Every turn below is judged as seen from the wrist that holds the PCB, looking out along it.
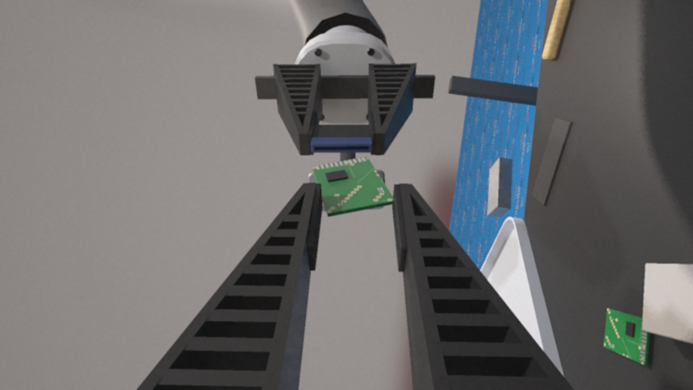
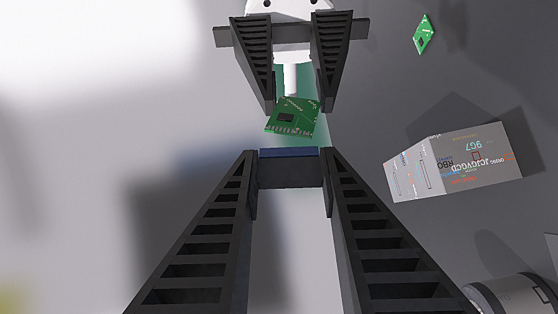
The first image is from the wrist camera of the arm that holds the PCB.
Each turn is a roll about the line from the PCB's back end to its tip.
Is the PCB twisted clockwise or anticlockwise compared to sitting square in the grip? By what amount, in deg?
4 degrees anticlockwise
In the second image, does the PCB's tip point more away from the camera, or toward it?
toward
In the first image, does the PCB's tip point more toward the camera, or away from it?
away
